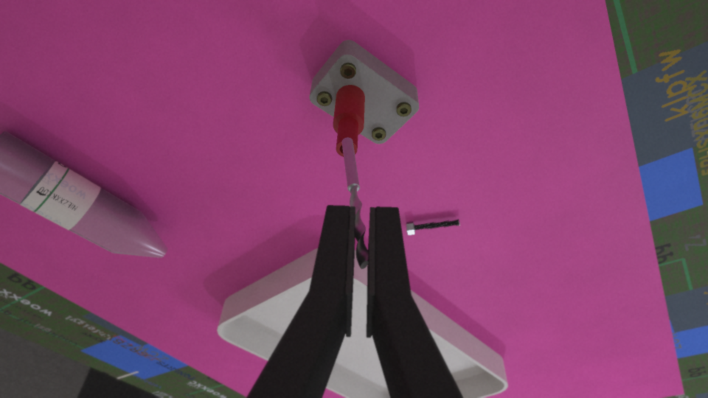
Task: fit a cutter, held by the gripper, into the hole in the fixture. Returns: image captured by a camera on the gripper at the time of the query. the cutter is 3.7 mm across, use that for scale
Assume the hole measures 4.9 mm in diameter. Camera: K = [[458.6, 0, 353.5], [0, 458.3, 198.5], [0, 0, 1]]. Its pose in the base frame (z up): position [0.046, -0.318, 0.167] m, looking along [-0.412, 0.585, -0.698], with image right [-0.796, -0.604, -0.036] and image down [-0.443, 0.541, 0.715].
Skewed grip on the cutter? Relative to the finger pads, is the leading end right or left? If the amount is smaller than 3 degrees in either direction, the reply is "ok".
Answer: left

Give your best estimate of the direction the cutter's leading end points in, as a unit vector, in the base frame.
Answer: [0.10, 0.08, -0.99]

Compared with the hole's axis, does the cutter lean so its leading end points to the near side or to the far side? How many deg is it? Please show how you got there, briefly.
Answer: Leading end at [347, 141]
50 mm back along its center line: [363, 260]
If it were straight, that would be at [338, 262]
The difference has a component of 1.8 px to the near side
At about 2.32 px/mm, that's 1.8 / 2.32 = 0.8 mm
Its tail end leans asin(0.8 / 50) = 1° that way, so its leading end points to the far side
So: 1 degree to the far side

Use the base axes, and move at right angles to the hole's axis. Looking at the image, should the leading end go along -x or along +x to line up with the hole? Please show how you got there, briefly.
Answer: Move right ≈ 0.0 mm, along [-0.84, -0.55, 0.00]
Move to the far side ≈ 5.3 mm, along [-0.55, 0.84, 0.00]
x: 0.0 × -0.84 + 5.3 × -0.55 = -2.9 mm
So: -x

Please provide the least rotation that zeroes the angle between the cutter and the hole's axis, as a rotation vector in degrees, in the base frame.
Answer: [-5, 6, 0]

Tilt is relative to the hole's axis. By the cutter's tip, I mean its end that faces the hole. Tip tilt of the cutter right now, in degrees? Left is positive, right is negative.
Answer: +8°

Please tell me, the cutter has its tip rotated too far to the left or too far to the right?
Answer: Too far to the left.

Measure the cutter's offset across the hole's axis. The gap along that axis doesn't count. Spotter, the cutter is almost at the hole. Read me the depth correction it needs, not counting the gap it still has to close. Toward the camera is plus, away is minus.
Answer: -5.3 mm

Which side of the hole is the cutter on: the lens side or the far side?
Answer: the lens side

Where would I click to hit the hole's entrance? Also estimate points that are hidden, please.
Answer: [346, 149]

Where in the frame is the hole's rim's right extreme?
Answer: [353, 149]

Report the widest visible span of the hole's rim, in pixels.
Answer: 14

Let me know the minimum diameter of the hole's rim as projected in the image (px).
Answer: 11

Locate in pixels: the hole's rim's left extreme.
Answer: [339, 148]

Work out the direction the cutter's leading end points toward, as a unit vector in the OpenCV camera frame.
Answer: [-0.10, -0.71, 0.70]

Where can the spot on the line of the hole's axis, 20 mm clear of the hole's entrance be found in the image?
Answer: [343, 189]

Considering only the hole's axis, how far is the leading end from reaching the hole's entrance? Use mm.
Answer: 2.2 mm

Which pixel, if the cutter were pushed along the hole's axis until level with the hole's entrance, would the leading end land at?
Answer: [347, 137]

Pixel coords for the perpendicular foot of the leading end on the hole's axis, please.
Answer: [346, 153]
